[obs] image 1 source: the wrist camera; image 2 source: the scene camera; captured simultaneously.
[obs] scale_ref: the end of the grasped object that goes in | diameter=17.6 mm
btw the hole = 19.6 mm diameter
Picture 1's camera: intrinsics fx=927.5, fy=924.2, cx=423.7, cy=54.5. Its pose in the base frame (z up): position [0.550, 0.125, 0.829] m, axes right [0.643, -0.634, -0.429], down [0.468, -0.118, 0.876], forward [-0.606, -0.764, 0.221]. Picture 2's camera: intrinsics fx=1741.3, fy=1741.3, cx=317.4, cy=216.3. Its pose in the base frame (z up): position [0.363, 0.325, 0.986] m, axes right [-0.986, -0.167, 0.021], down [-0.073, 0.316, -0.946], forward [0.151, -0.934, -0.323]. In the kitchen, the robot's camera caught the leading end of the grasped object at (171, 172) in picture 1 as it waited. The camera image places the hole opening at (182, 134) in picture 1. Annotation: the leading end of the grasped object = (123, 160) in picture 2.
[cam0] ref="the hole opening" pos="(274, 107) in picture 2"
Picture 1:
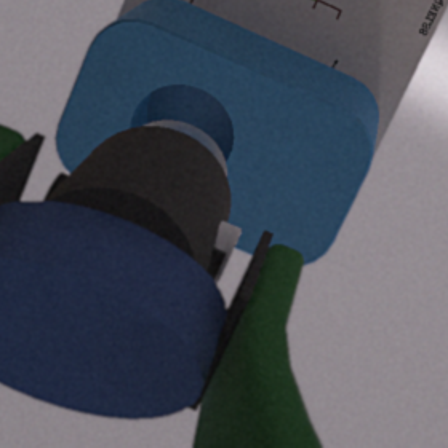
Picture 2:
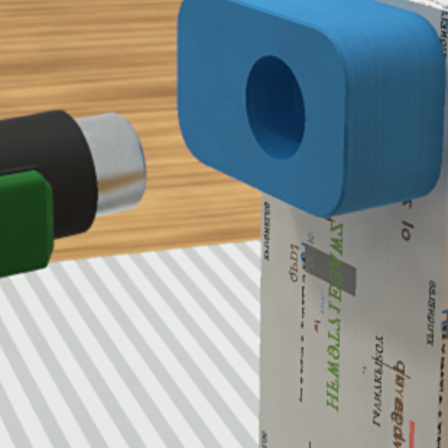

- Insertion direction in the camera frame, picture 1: [0.00, -0.24, 0.97]
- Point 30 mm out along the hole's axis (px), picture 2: (133, 131)
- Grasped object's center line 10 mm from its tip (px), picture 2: (73, 170)
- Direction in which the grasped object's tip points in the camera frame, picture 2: [0.82, -0.20, 0.53]
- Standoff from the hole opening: 29.9 mm
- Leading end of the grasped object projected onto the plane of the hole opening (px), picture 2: (262, 135)
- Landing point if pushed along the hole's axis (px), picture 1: (214, 114)

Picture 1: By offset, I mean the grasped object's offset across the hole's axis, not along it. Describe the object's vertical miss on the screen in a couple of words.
Too far up

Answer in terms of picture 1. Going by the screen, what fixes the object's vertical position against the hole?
Bring it lower

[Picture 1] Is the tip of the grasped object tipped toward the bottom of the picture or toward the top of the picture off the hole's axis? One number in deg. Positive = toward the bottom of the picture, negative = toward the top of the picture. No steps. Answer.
1

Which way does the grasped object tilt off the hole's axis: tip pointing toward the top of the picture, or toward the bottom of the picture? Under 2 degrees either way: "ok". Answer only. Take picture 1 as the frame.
ok

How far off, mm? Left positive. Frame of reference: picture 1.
-6.2 mm

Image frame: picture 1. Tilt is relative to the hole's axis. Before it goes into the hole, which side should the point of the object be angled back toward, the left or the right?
It should be angled back toward the right.

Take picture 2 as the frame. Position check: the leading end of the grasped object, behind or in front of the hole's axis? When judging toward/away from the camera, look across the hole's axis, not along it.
Behind

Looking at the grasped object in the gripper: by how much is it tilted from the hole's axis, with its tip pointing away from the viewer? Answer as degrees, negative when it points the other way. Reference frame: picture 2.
-2

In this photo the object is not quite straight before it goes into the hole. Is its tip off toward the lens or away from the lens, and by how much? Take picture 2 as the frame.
Toward the lens, 2°
